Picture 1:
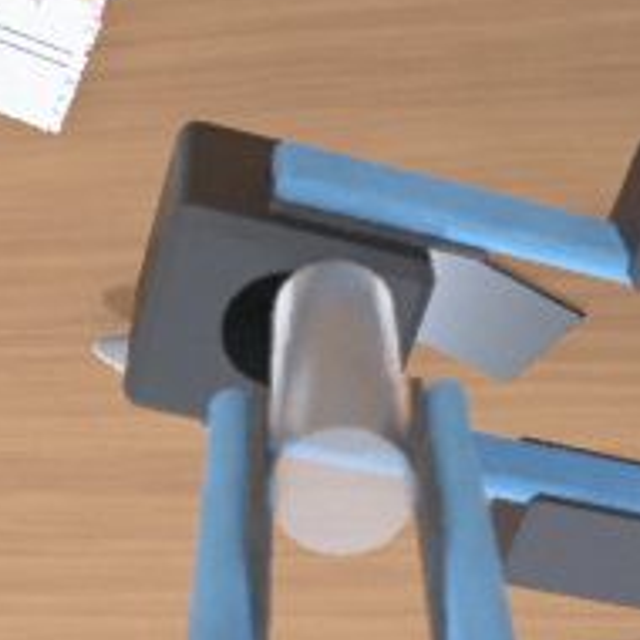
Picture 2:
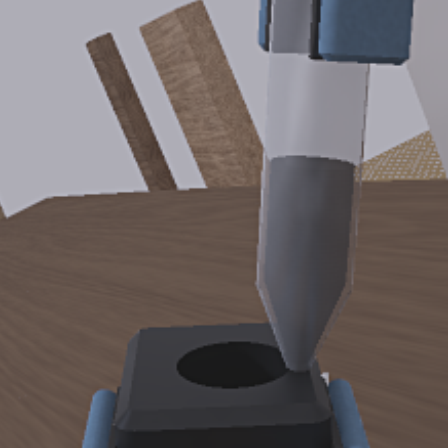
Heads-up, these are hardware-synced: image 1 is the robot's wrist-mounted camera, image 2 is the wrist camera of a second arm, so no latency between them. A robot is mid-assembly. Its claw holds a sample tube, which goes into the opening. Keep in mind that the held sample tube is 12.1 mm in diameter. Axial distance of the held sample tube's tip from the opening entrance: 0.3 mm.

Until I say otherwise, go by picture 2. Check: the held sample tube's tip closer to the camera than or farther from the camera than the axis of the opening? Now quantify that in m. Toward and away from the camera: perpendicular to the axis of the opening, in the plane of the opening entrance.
Closer, 0.0023 m
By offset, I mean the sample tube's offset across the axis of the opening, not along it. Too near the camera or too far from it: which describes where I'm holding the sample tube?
Too near the camera.
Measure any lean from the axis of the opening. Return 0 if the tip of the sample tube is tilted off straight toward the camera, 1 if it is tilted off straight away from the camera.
0
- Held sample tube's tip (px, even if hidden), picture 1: (332, 275)
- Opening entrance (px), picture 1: (288, 331)
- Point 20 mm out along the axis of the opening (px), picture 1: (292, 430)
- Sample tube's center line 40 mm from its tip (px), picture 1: (340, 451)
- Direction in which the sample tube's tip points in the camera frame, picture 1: [-0.06, -0.43, 0.90]
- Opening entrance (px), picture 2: (234, 363)
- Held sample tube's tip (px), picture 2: (298, 367)
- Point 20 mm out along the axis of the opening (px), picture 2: (228, 216)
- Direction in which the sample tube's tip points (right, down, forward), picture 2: [-0.05, 0.94, 0.34]
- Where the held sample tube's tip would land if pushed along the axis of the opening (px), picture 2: (298, 369)
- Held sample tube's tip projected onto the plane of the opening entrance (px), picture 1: (332, 273)
